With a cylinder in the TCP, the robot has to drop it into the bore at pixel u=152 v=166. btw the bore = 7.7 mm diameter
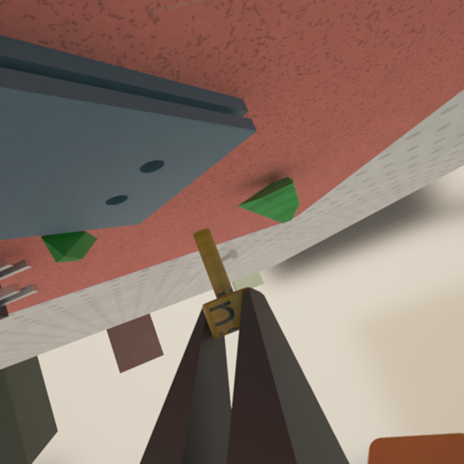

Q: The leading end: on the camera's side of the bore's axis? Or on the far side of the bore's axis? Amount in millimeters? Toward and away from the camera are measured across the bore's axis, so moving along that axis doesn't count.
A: 6.5 mm to the far side
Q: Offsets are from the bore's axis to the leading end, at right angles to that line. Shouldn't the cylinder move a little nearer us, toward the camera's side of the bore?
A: Yes
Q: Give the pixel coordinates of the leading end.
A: (201, 231)
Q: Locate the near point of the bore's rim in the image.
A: (149, 161)
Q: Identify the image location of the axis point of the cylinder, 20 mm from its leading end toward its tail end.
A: (224, 293)
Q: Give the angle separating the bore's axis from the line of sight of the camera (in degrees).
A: 66.0
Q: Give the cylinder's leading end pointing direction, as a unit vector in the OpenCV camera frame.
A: [-0.36, -0.91, 0.18]
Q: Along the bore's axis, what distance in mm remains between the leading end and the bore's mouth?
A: 22.4 mm
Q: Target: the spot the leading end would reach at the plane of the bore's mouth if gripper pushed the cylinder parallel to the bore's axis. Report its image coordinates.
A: (176, 167)
